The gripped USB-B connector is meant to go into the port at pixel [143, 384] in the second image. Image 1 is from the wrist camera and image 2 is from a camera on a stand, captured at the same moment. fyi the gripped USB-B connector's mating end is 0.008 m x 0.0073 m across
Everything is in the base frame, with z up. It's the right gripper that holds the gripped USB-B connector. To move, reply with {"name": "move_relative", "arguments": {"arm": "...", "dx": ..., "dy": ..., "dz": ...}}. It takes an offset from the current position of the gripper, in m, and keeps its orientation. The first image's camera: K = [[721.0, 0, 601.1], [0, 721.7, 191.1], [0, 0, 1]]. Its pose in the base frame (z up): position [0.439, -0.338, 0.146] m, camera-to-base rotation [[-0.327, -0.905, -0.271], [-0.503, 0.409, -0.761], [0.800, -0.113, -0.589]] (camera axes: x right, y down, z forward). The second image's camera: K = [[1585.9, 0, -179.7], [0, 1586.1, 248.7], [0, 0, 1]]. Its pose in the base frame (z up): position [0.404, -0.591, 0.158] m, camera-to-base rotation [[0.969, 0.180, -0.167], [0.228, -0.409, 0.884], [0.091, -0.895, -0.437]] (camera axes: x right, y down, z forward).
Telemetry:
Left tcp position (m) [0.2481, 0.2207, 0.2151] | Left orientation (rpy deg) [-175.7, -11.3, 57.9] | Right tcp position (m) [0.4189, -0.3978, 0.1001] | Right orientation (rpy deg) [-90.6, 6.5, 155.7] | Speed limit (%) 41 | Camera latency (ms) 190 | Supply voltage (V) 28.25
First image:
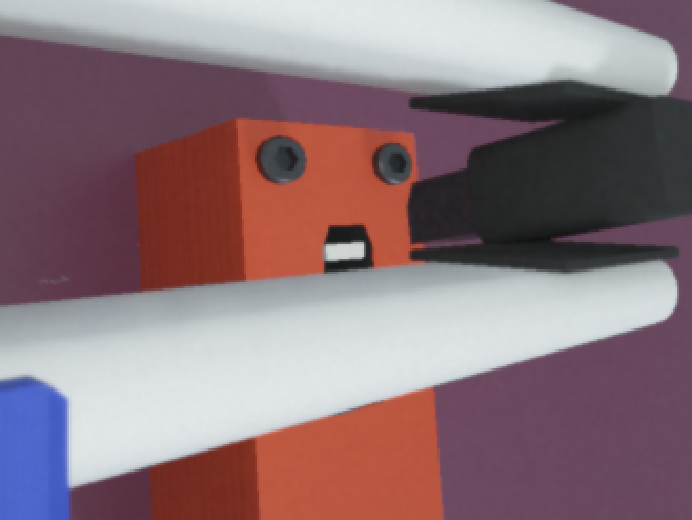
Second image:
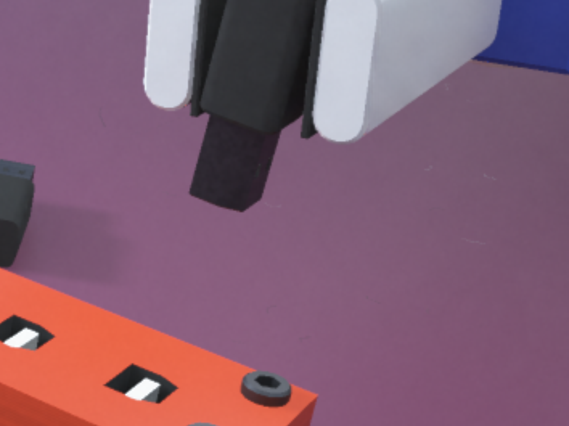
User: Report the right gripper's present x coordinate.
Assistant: 0.4189

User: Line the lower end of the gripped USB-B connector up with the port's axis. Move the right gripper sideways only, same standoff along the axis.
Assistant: {"name": "move_relative", "arguments": {"arm": "right", "dx": -0.0057, "dy": -0.0048, "dz": 0.0000}}

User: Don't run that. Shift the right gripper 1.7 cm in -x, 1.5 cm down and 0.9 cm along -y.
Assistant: {"name": "move_relative", "arguments": {"arm": "right", "dx": -0.0170, "dy": -0.0090, "dz": -0.0150}}
